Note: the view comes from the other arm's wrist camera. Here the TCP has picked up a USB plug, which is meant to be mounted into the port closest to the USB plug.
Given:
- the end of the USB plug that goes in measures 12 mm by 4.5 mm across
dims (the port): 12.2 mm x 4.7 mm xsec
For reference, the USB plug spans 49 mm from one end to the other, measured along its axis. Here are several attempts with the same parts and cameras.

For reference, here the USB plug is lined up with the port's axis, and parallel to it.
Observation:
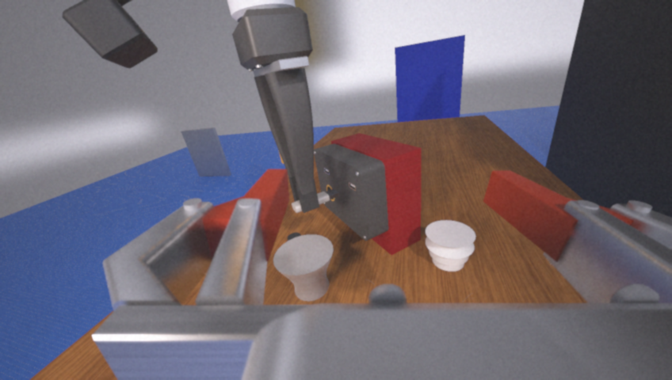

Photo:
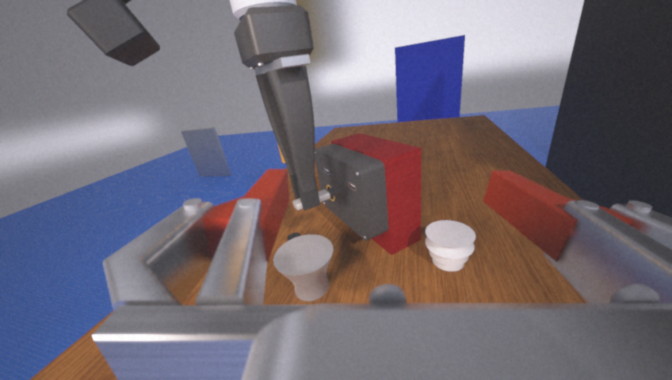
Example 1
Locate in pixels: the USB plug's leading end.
[337, 190]

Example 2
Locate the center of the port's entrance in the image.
[352, 186]

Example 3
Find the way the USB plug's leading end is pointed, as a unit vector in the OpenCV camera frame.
[0.87, -0.32, 0.37]

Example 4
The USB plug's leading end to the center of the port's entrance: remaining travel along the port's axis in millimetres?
18.1 mm

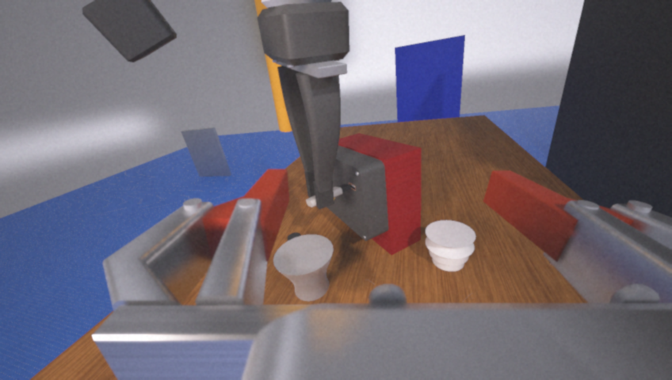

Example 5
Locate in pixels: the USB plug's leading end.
[347, 186]

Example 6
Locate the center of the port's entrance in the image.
[352, 186]

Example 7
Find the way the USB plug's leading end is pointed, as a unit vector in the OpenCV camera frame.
[0.82, -0.36, 0.44]

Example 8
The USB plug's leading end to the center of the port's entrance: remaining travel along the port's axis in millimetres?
5.3 mm

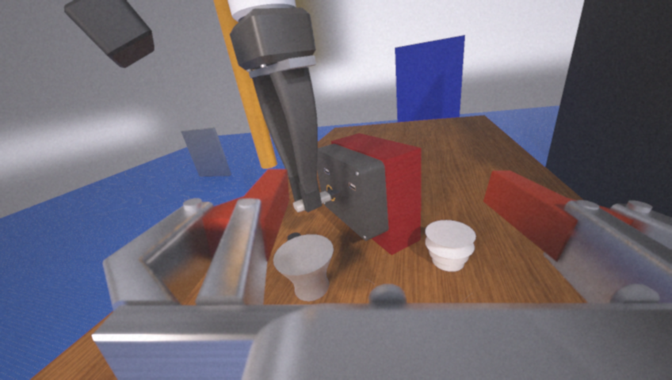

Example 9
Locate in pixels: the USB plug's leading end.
[337, 191]

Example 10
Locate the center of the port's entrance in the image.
[352, 186]

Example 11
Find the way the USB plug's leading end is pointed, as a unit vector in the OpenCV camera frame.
[0.87, -0.32, 0.37]

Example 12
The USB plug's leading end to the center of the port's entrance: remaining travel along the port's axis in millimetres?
18.4 mm

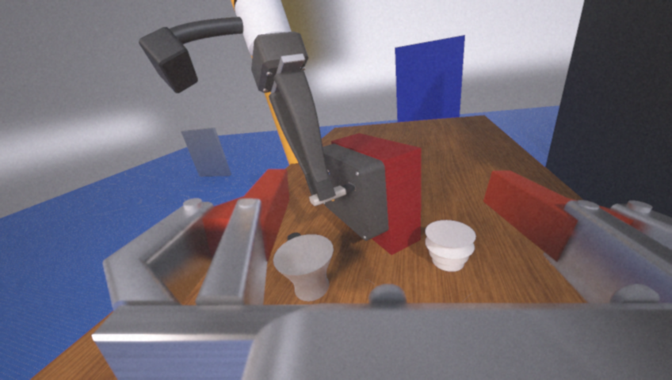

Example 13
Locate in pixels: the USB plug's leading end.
[352, 186]

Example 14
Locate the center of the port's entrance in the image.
[352, 186]

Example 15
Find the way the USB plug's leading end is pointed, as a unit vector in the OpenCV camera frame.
[0.87, -0.32, 0.37]

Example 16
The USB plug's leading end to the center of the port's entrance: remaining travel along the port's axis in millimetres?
0.2 mm

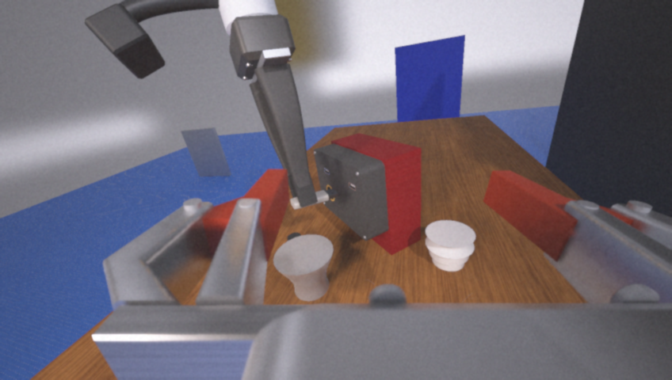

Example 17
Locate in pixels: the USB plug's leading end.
[336, 192]

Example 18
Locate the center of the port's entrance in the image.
[352, 186]

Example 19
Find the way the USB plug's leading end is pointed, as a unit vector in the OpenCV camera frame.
[0.89, -0.23, 0.40]

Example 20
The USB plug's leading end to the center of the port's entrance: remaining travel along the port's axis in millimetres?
20.5 mm

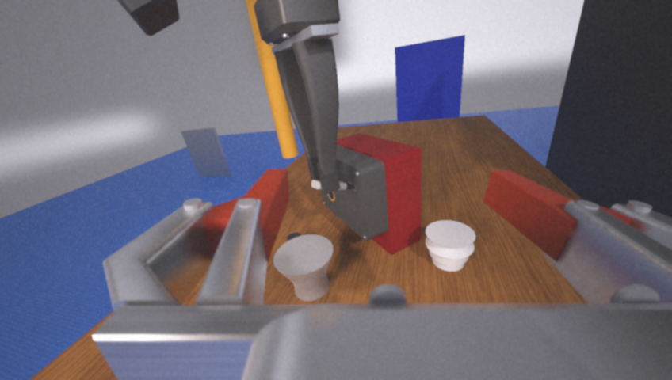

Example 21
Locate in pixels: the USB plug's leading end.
[350, 185]

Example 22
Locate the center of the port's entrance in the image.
[352, 186]

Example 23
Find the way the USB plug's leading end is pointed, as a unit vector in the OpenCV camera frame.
[0.72, 0.02, 0.69]

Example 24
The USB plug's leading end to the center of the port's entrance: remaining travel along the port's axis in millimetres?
2.4 mm

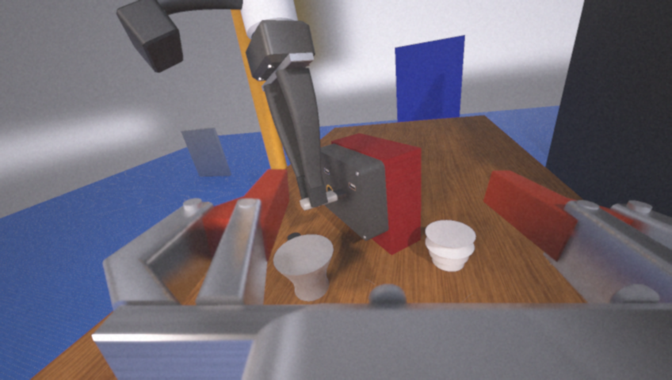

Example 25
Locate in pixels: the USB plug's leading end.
[344, 192]

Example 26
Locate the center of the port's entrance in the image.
[352, 186]

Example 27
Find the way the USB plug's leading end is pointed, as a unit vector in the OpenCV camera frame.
[0.89, -0.26, 0.38]

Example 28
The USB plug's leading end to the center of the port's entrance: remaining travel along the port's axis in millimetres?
11.1 mm
